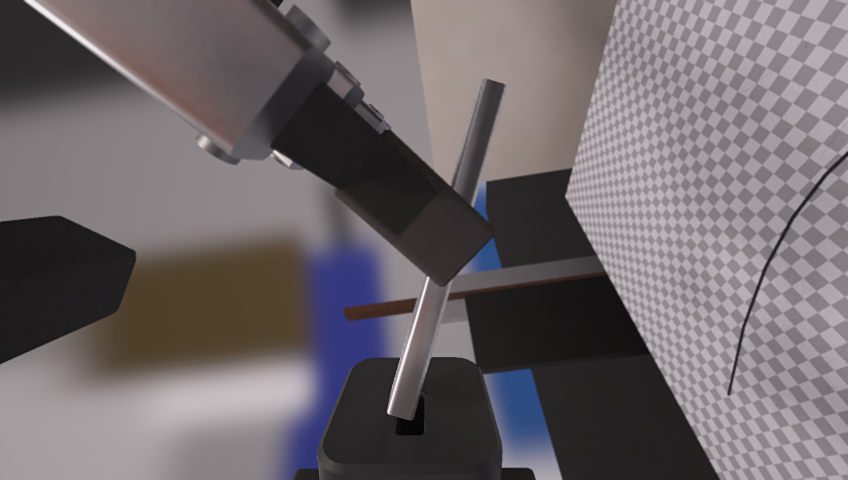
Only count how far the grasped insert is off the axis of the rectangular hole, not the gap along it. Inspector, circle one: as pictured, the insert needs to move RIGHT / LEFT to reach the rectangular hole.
Right
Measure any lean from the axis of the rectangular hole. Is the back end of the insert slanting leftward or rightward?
It slants rightward.
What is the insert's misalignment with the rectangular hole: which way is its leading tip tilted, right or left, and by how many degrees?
Left, 17 degrees
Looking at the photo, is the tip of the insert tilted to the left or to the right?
To the left.
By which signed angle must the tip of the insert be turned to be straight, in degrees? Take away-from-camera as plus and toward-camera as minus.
+12°
